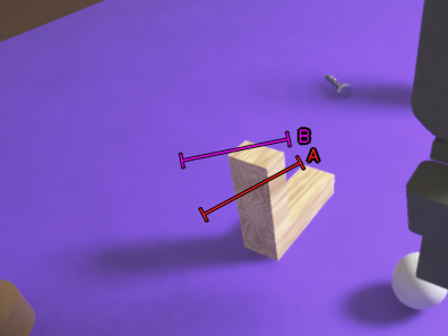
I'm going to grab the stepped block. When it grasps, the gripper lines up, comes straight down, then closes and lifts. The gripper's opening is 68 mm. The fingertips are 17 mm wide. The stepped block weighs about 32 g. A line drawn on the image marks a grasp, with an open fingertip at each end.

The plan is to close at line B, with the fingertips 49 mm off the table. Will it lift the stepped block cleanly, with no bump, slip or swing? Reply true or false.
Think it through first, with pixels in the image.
Open fingertips: [181, 160] and [288, 139]
Way in: clear.
Between the pads: nothing. They close 18 mm to the side of it.
Answer: false
